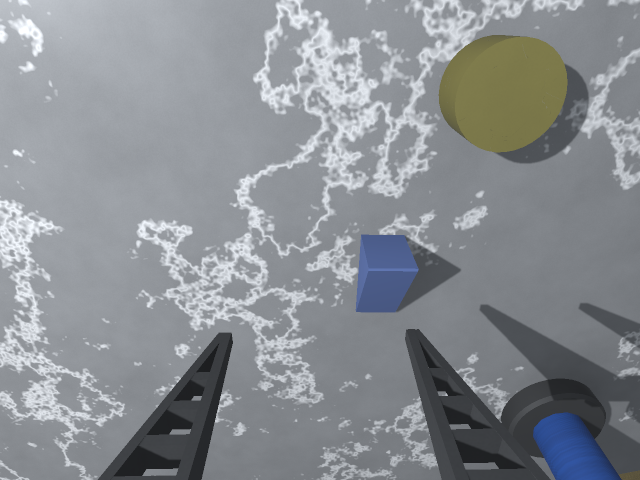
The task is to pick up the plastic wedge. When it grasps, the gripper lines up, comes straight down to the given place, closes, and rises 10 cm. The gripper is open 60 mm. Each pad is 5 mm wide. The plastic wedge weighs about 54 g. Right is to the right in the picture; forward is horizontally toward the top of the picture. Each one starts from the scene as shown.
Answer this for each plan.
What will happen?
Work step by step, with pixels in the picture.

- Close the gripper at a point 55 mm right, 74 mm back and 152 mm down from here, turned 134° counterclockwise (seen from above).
Open fingertips: [363, 251] and [414, 298]
Their height above the table: 13 mm
Way in: a finger hits the plastic wedge at [368, 271].
Answer: A finger hits the plastic wedge on the way in.

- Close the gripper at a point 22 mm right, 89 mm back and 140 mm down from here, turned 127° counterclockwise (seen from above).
Open fingertips: [322, 274] and [368, 326]
Their height above the table: 25 mm
Way in: clear.
Between the pads: nothing. They close 11 mm to the side of it.
Answer: The fingers miss it, and close on air.

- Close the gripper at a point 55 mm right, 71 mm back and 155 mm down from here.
Open fingertips: [349, 270] and [428, 269]
Their height above the table: 10 mm
Way in: clear.
The fingers overlap it by 25 mm from their tips.
Width at the pads: 32 mm
Once gripped, the pads press on it head-on.
Weight: about 54 g
Center of mass: [382, 274], 0 mm horizontally from the middle of where it's gripped
The pads can hold that.
Answer: It's held firmly, and lifts cleanly.

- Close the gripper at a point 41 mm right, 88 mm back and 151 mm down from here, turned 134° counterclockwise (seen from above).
Open fingertips: [344, 268] and [395, 313]
Their height above the table: 14 mm
Way in: clear.
The fingers overlap it by 15 mm from their tips.
They meet a corner or a slope.
That's too steep for friction to hold.
Answer: It slips out of the fingers as they lift.

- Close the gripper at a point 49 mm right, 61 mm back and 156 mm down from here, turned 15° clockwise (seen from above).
Open fingertips: [343, 249] and [419, 266]
Their height above the table: 9 mm
Way in: clear.
The fingers overlap it by 34 mm from their tips.
Width at the pads: 34 mm
Once gripped, the pads press on it about 15° from head-on.
Weight: about 54 g
Center of mass: [382, 274], 10 mm horizontally from the middle of where it's gripped
The pads can hold that.
Answer: It's held firmly, and lifts cleanly.

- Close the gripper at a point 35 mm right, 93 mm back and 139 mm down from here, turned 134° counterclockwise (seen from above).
Open fingertips: [336, 283] and [389, 328]
Their height above the table: 26 mm
Way in: clear.
Between the pads: nothing. They close 5 mm short of it.
Answer: The fingers miss it, and close on air.

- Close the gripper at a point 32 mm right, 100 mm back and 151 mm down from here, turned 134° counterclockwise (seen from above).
Open fingertips: [331, 282] and [382, 325]
Their height above the table: 14 mm
Way in: clear.
The fingers overlap it by 1 mm from their tips.
They meet a corner or a slope.
That's too steep for friction to hold.
Answer: It slips out as the fingers close.

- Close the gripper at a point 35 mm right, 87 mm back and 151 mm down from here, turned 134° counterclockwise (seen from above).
Open fingertips: [335, 267] and [387, 312]
Their height above the table: 14 mm
Way in: clear.
The fingers overlap it by 11 mm from their tips.
They meet a corner or a slope.
That's too steep for friction to hold.
Answer: It slips out of the fingers as they lift.
